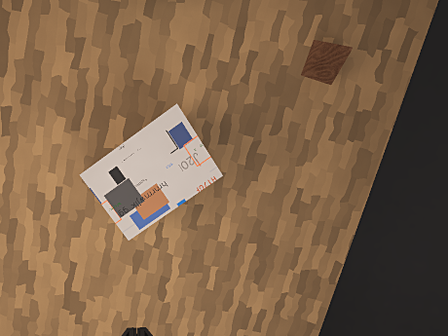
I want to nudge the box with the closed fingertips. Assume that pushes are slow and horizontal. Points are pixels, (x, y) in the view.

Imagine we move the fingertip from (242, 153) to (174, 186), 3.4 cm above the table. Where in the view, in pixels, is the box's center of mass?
(148, 172)

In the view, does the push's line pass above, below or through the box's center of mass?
Below it

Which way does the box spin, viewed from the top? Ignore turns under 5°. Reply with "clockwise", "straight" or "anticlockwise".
clockwise
